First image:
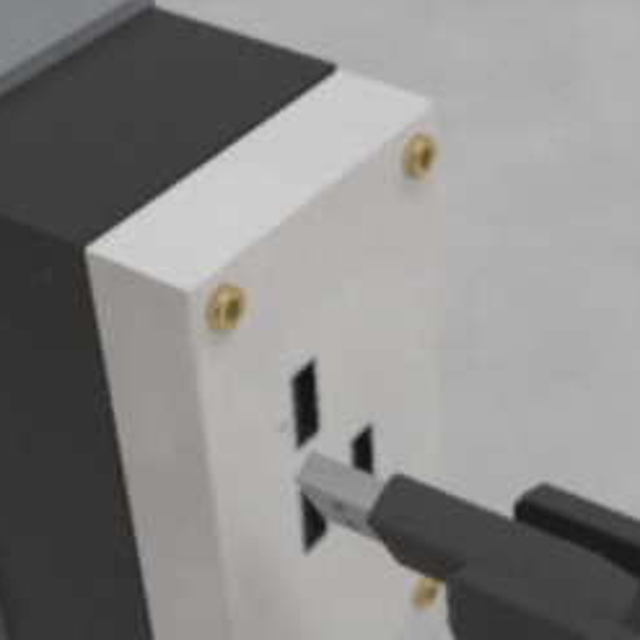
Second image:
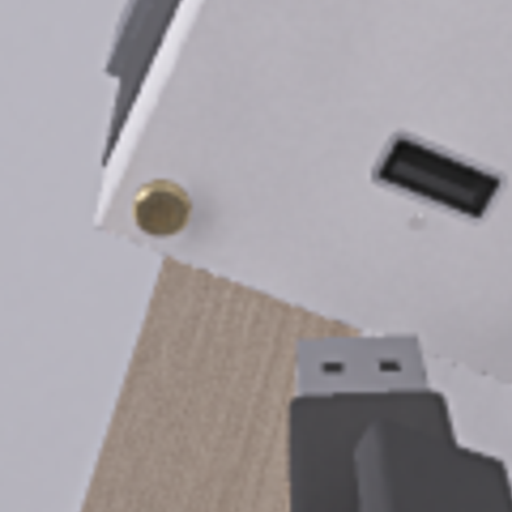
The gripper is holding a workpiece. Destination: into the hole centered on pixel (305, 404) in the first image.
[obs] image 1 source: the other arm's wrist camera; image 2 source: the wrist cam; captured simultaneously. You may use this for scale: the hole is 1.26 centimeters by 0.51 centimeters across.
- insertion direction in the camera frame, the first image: [-0.81, -0.38, 0.45]
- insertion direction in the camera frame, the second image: [-0.03, -0.31, 0.95]
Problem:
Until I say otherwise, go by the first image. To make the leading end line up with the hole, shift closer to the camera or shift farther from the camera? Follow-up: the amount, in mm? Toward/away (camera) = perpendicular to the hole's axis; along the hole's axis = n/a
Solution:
13.2 mm farther
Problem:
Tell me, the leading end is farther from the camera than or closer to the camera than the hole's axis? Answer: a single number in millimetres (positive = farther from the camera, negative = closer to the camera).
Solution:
-13.2
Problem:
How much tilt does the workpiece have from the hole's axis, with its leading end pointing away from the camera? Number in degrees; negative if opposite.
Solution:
1
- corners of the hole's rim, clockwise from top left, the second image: (398, 135), (502, 179), (479, 219), (376, 177)
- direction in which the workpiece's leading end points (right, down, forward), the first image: [-0.81, -0.35, 0.47]
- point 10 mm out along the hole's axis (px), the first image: (364, 430)
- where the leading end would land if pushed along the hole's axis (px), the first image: (232, 446)
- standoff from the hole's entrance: 14.0 mm
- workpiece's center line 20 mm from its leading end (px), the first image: (449, 541)
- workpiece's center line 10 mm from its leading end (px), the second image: (364, 412)
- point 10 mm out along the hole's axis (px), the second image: (456, 220)
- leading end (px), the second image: (356, 355)
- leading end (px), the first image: (317, 485)
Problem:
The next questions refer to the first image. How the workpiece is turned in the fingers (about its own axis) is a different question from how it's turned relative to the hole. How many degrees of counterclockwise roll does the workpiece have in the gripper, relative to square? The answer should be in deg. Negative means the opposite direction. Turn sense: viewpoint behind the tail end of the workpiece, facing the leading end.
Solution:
26
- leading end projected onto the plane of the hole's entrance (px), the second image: (343, 285)
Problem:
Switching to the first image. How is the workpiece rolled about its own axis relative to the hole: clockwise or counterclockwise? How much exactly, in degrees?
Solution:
26° counterclockwise
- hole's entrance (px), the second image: (439, 178)
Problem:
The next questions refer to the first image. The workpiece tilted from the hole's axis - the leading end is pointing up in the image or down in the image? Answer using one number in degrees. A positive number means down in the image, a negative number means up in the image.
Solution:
1
